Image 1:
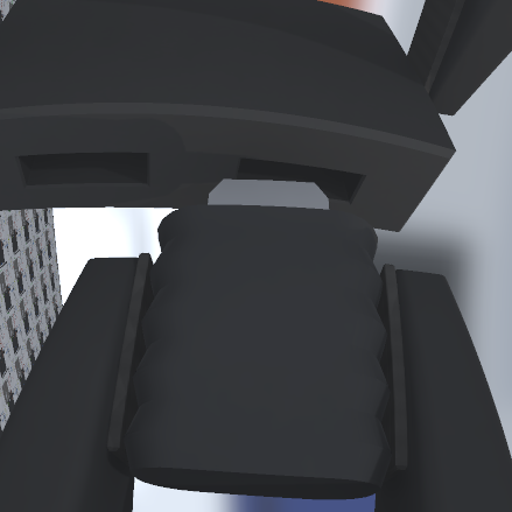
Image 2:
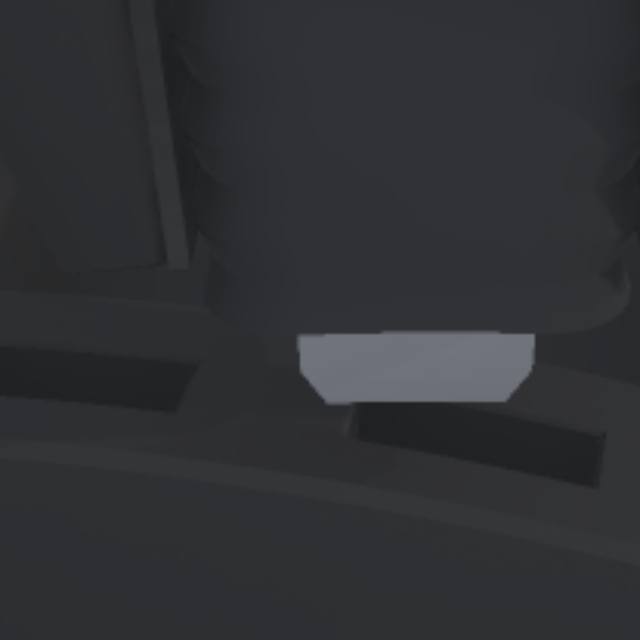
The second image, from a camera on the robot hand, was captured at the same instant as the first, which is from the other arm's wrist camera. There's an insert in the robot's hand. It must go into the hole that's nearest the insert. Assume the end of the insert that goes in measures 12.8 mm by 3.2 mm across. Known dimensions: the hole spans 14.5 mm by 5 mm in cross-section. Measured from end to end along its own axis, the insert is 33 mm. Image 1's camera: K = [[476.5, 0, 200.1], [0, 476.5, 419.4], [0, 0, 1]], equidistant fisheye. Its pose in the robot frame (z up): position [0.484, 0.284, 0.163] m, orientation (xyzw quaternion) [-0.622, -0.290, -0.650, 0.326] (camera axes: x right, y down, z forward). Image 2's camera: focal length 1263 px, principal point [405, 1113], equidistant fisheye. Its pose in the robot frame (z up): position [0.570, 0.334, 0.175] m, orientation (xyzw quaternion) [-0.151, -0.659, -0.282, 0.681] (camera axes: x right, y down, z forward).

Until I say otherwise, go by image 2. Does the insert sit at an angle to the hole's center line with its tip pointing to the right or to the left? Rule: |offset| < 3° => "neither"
right
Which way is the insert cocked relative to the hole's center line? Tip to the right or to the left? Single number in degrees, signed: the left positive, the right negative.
-5.8
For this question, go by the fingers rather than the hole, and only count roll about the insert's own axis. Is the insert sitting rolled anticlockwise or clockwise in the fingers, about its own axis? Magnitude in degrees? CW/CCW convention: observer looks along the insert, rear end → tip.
0.0°
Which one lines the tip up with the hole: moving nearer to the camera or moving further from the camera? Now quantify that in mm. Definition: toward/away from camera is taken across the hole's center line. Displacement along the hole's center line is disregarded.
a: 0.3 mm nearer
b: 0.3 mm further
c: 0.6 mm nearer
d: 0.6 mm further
c
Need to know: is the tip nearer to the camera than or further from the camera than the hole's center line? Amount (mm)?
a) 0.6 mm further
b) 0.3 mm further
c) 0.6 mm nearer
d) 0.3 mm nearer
a
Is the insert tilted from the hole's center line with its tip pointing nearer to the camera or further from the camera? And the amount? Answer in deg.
nearer, 0.2°
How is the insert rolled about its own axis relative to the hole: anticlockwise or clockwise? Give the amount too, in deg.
anticlockwise, 11.2°
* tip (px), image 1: [268, 188]
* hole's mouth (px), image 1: [299, 181]
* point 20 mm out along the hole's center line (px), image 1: [321, 331]
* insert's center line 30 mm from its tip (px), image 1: [257, 452]
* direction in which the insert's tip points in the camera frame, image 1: [0.09, -0.95, 0.28]
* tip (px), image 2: [415, 388]
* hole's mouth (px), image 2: [476, 431]
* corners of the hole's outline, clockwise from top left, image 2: [362, 384], [601, 432], [594, 485], [345, 434]
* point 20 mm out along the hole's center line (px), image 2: [534, 143]
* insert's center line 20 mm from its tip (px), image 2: [417, 84]
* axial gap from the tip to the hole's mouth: 2.1 mm
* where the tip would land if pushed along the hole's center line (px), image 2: [411, 414]
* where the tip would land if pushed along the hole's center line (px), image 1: [267, 175]
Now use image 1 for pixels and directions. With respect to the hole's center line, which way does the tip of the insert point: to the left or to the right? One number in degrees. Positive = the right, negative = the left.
5.5
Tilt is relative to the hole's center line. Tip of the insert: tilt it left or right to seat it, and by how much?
Left by 5.5°
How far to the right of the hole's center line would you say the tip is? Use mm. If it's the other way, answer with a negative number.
-3.5
